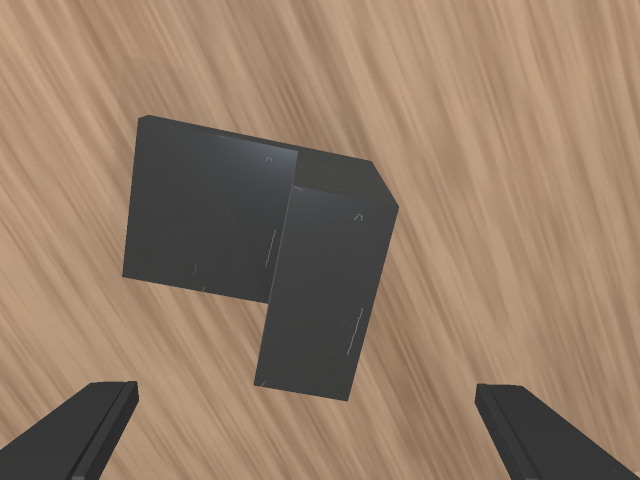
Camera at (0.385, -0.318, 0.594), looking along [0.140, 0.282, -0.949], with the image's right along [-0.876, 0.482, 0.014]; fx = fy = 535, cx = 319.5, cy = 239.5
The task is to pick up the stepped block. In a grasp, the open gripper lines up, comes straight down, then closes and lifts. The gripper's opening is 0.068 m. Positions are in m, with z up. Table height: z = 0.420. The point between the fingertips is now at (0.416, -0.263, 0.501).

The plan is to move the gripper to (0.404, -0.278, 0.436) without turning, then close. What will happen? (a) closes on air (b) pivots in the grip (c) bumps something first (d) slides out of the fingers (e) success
e
